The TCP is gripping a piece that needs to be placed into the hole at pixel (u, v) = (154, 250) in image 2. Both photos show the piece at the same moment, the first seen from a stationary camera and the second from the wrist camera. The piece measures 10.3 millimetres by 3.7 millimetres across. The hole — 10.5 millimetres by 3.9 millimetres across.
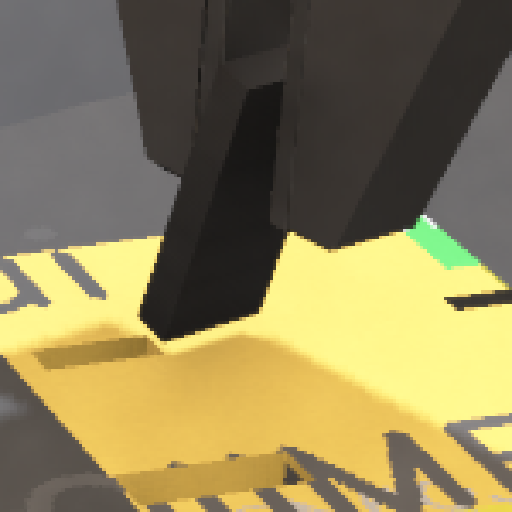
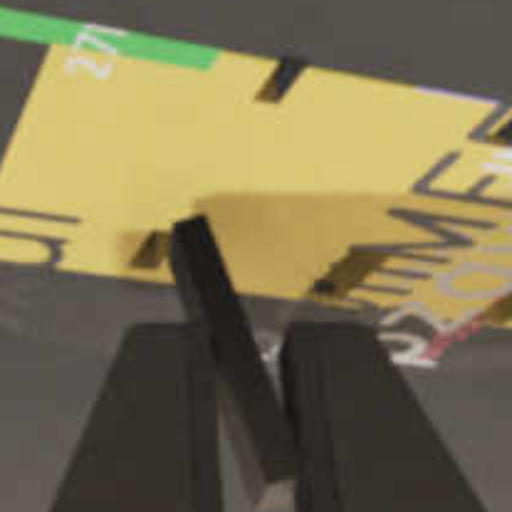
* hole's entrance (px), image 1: (97, 352)
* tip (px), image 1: (198, 315)
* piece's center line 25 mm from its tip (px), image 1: (281, 70)
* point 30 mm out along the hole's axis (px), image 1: (122, 10)
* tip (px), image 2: (185, 239)
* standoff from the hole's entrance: 2.5 mm
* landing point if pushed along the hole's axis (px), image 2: (184, 218)
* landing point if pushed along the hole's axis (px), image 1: (196, 342)
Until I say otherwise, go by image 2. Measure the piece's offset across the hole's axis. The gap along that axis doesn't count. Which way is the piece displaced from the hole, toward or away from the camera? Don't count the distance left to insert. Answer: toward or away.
toward
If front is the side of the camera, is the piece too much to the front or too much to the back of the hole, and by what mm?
Too much to the front, 7.9 mm.
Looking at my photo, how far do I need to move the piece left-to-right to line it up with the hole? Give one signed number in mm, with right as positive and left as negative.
-3.5 mm
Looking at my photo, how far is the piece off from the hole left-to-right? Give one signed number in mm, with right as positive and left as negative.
+3.5 mm
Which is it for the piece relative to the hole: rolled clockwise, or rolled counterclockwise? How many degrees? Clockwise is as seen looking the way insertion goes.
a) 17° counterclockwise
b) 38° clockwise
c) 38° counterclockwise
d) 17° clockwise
a
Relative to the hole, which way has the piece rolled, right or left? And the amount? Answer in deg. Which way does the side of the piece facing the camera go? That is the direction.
left, 17°
